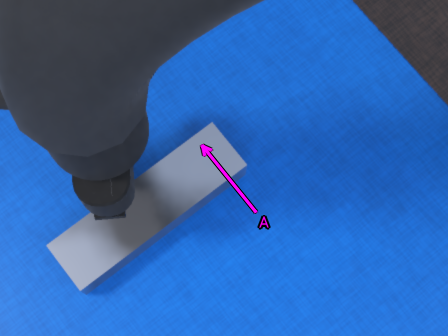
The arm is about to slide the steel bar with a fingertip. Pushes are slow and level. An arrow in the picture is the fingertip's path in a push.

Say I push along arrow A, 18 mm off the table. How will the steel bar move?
It slides, and turns counterclockwise by about 25° (seen from above).
